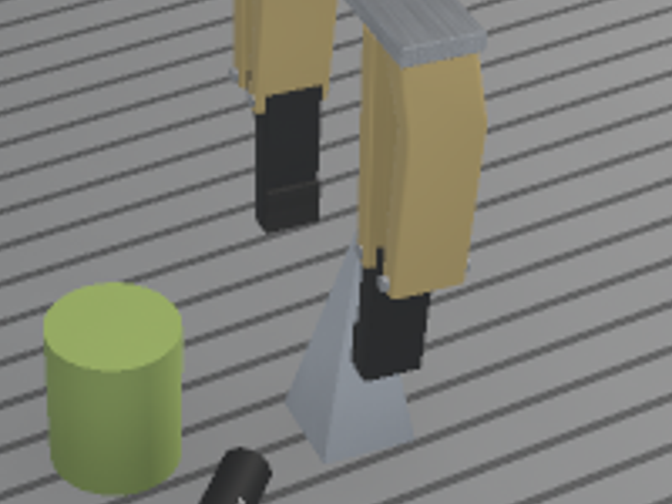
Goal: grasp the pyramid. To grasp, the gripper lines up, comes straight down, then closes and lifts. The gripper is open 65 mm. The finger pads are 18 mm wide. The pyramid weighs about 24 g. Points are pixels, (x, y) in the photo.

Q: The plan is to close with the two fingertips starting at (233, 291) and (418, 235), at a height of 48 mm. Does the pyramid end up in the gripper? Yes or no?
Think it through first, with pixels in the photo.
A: Way in: clear.
Between the pads: nothing. They close 5 mm to the side of it.
Answer: No
